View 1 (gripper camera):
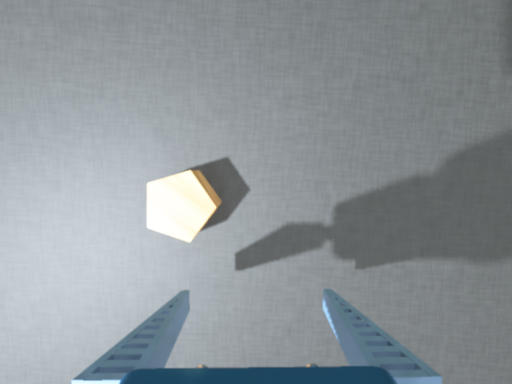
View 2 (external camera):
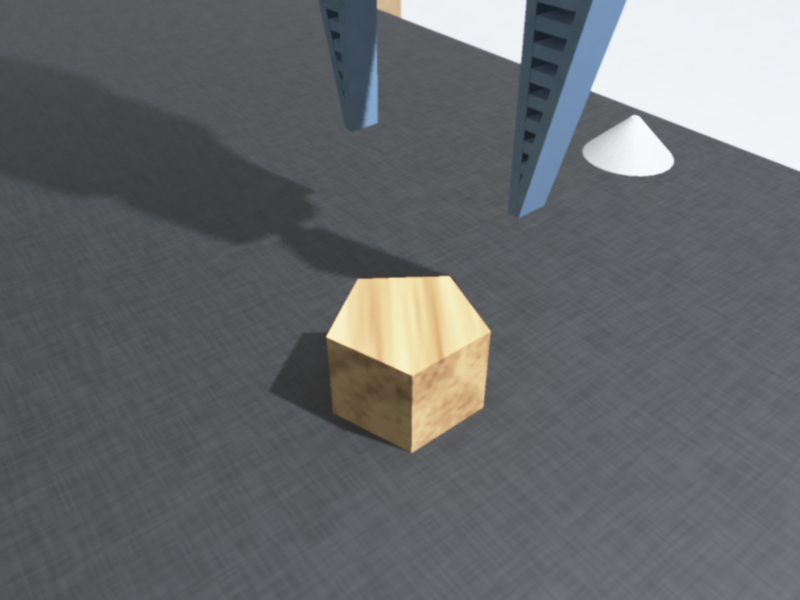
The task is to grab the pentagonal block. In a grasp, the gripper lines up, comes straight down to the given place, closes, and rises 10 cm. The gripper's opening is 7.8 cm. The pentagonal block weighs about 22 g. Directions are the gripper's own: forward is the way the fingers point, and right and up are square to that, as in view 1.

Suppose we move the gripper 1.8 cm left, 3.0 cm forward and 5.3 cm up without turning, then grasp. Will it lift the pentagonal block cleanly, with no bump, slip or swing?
No.
